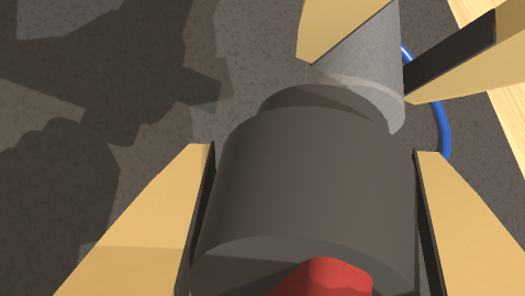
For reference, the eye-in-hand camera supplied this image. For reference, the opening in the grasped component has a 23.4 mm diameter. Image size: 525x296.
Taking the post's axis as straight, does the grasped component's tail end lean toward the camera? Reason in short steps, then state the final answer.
If it were straight, the grasped component would be seen about 58° from end-on
It's seen about 50° from end-on
Its tail end leans 58 - 50 = 8° toward the camera, so its leading end points away from the camera
Answer: yes
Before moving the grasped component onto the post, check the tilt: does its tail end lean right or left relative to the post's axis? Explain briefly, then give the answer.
Leading end at (321, 130)
30 mm back along its center line: (305, 271)
If it were straight, that would be at (312, 282)
The difference has a component of 7.3 px left
At about 5.88 px/mm, that's 7.3 / 5.88 = 1.2 mm
Its tail end leans asin(1.2 / 30) = 2° that way, so its leading end points right
Answer: left
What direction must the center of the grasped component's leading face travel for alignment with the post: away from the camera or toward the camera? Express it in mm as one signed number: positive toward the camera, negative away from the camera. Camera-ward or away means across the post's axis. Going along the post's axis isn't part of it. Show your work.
Leading end at (321, 130), post at (352, 115)
Gap along the axis ≈ 7.6 mm
Pushed straight on, it lands at (323, 100)
Its miss has a component of 14.1 px toward the camera
Scale that way ≈ 2.64 px/mm
Offset = 14.1 / 2.64 = 5.3 mm
Answer: -5.3
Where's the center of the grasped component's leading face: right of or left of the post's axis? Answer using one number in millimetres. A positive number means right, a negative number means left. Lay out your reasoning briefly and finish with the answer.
Leading end at (321, 130), post at (352, 115)
Gap along the axis ≈ 7.6 mm
Pushed straight on, it lands at (323, 100)
Its miss has a component of 30.3 px left
Scale that way ≈ 4.6 px/mm
Offset = 30.3 / 4.6 = 6.6 mm
Answer: -6.6
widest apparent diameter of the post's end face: 103 px
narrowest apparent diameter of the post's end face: 58 px
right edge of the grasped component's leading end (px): (389, 136)
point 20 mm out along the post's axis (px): (351, 202)
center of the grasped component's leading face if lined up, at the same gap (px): (352, 146)
